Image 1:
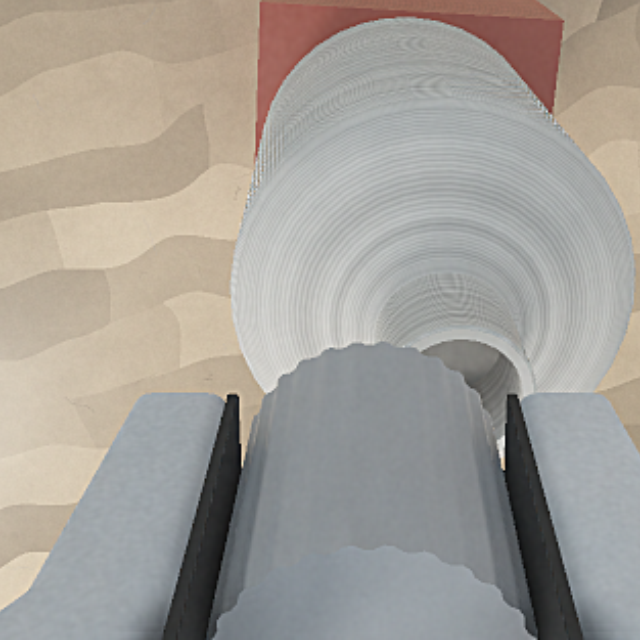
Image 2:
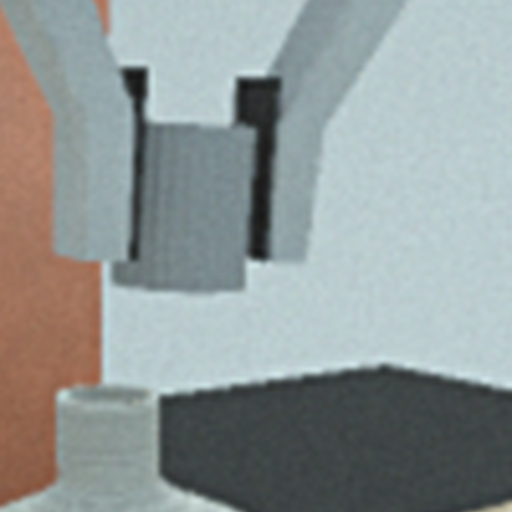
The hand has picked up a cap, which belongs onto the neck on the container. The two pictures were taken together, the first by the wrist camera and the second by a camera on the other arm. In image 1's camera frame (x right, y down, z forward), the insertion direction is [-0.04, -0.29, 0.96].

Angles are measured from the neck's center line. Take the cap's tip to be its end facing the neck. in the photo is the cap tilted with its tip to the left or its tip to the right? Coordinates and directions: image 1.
right
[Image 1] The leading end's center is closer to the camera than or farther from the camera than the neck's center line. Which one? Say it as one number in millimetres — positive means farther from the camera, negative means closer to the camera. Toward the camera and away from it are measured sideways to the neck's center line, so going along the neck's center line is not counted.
-8.1
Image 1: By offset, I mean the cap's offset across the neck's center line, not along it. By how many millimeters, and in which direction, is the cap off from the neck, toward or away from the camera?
8.1 mm toward the camera
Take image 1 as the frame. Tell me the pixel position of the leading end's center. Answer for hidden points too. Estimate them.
(372,453)
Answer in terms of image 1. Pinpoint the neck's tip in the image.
(458,397)
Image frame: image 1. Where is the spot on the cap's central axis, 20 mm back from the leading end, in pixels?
(372,589)
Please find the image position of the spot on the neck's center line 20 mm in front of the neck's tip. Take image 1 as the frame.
(481,496)
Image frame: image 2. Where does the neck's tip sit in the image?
(107,394)
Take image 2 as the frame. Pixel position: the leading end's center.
(177,285)
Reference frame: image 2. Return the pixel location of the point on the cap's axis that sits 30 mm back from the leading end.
(187,127)
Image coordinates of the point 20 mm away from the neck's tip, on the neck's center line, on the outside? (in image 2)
(107,290)
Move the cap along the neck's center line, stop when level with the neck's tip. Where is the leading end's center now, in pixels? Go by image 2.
(176,394)
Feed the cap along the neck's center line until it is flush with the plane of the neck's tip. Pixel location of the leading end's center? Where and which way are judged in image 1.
(365,354)
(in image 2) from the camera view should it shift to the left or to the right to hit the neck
to the left
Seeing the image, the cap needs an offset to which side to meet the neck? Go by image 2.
The left
